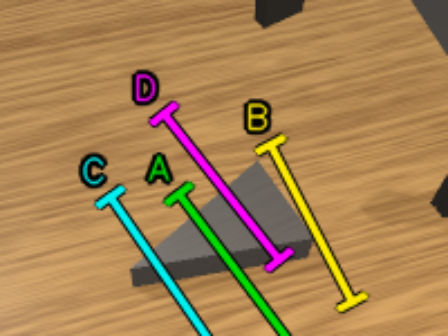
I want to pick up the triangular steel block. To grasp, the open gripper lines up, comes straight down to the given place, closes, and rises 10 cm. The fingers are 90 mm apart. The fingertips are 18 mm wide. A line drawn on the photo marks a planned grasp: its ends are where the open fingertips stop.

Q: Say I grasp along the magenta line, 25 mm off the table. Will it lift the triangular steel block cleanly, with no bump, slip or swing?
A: No.
